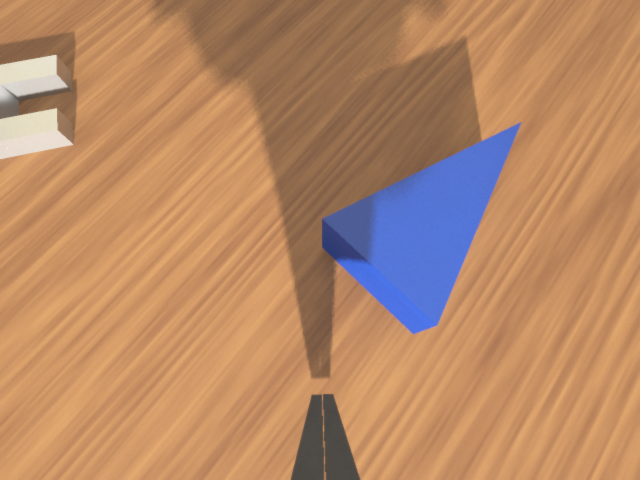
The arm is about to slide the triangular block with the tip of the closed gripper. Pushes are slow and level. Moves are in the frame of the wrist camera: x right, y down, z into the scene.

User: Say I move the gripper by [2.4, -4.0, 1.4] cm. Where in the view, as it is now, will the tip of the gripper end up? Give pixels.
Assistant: [396, 270]

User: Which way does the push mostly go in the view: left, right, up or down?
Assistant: up

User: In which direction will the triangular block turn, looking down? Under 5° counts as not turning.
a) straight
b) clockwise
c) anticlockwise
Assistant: a
